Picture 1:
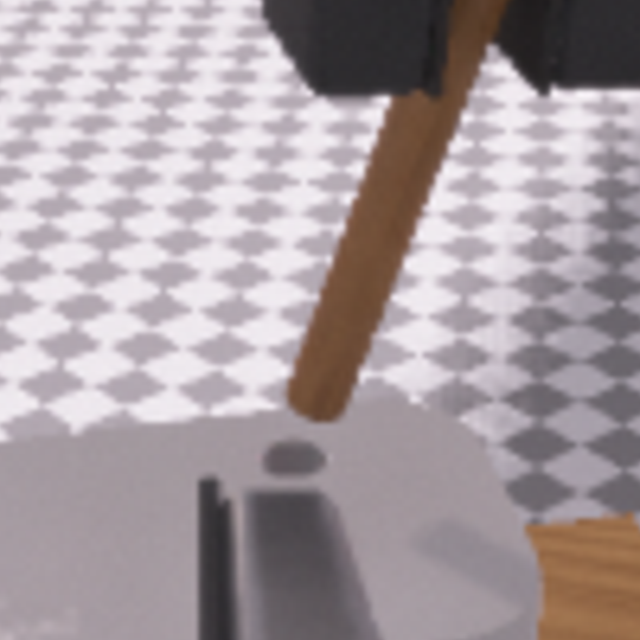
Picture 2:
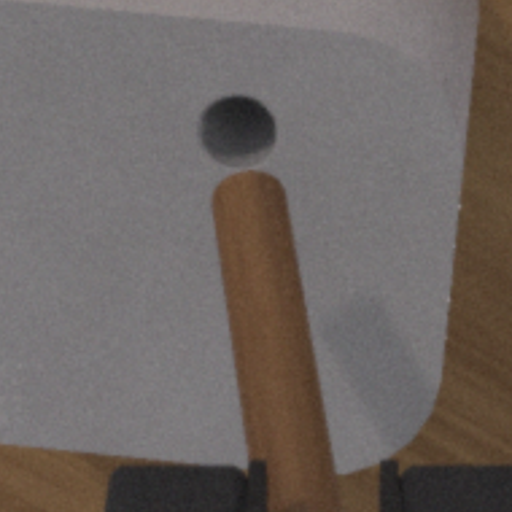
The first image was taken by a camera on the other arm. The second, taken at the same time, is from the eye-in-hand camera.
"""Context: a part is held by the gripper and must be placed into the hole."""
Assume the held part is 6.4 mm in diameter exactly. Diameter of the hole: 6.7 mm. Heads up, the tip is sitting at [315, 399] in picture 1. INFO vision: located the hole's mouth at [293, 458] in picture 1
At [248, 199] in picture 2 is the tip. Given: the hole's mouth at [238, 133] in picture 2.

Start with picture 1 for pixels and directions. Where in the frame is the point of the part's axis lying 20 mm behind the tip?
[372, 249]

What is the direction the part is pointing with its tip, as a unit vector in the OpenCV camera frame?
[-0.26, 0.62, 0.74]

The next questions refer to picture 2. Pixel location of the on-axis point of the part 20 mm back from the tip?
[275, 362]

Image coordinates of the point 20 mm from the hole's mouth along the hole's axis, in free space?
[207, 222]

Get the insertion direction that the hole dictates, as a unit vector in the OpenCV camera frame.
[0.09, -0.45, 0.89]

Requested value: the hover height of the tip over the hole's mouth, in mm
8.3 mm

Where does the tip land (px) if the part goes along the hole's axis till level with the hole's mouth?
[260, 163]

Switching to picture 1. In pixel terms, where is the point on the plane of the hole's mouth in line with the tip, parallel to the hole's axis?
[317, 469]

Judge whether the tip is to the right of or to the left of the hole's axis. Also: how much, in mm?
right, 2.5 mm

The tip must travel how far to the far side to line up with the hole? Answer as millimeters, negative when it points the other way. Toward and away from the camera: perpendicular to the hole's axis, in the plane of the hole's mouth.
+2.2

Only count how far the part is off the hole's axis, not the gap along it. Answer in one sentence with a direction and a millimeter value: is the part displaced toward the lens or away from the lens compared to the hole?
It is displaced 2.2 mm toward the lens.

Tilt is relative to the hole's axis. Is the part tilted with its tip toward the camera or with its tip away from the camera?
It's tilted 15° with its tip away from the camera.

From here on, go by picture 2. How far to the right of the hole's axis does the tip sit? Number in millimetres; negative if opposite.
+2.6

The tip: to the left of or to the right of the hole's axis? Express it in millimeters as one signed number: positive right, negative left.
+2.6
